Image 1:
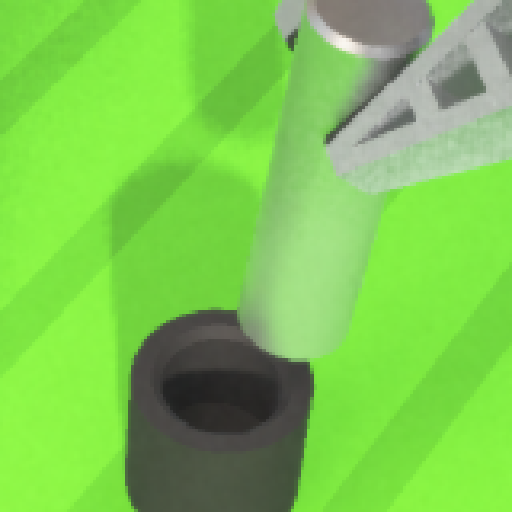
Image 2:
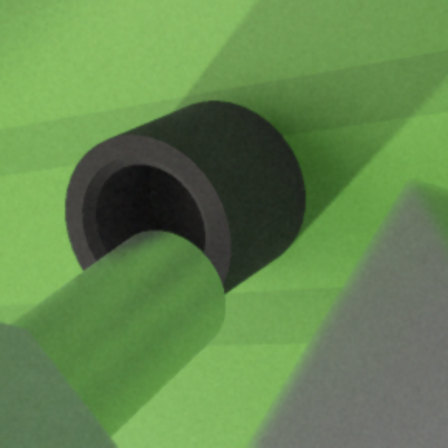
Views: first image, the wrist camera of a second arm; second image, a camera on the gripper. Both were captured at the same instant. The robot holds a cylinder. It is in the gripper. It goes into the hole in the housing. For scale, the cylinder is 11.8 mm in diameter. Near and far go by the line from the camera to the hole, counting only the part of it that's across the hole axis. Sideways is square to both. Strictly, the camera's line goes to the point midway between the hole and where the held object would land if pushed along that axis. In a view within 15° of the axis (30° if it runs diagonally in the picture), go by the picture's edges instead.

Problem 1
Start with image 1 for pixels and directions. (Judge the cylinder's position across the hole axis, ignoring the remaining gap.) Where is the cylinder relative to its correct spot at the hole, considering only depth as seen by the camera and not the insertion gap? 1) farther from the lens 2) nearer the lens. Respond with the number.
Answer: 1
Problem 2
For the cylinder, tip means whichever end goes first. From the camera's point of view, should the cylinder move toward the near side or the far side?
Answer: Toward the near side.
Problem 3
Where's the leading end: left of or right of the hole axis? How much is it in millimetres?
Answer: 6.5 mm right
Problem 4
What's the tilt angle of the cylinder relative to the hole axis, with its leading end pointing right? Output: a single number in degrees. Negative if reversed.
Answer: -4
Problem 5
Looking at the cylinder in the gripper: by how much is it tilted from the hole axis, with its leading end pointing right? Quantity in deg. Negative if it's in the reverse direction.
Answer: -4
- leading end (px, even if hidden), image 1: x=292, y=320
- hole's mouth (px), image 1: x=222, y=379
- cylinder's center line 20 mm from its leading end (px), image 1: x=325, y=188
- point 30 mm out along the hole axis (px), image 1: x=244, y=182
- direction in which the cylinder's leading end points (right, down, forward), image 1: [-0.14, 0.63, 0.77]
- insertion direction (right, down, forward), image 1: [-0.07, 0.63, 0.77]
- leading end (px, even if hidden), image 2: x=170, y=288
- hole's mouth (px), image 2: x=143, y=228
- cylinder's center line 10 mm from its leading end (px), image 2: x=119, y=330
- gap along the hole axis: 6.9 mm
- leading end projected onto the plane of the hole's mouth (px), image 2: x=205, y=266
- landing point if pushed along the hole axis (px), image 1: x=286, y=362
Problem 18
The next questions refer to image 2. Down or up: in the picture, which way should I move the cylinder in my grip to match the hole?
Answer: up
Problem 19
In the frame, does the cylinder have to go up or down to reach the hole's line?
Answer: It has to go up in the frame.
